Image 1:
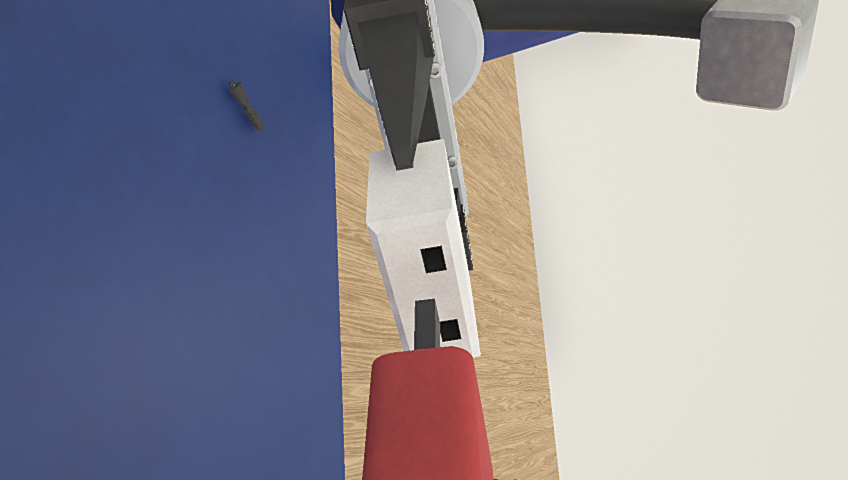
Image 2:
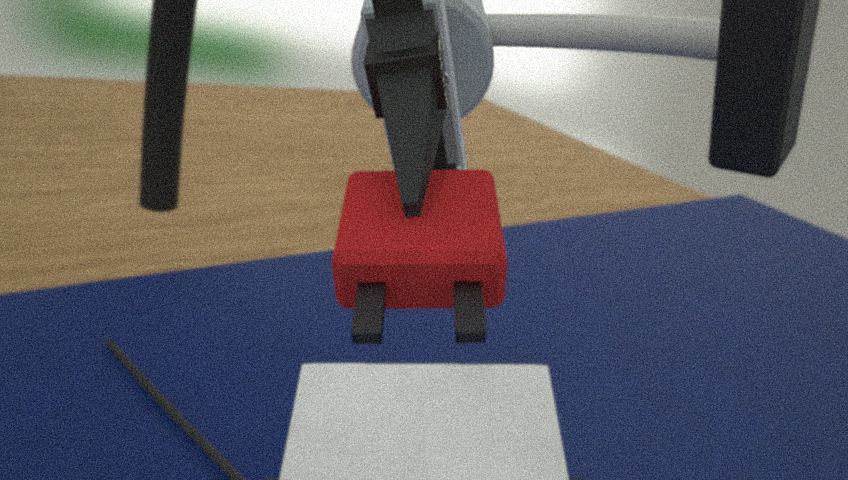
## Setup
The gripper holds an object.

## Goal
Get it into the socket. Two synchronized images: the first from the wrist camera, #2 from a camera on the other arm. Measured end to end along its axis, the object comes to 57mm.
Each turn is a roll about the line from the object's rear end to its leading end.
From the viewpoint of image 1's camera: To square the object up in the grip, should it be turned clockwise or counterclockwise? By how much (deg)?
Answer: clockwise, 8 degrees
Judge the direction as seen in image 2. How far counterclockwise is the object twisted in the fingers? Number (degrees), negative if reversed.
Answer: -8
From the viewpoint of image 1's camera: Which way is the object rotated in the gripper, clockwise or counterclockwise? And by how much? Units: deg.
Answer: counterclockwise, 8 degrees
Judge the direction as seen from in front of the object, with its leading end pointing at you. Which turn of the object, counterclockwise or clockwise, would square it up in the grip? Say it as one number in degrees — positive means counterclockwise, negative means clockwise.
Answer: 8
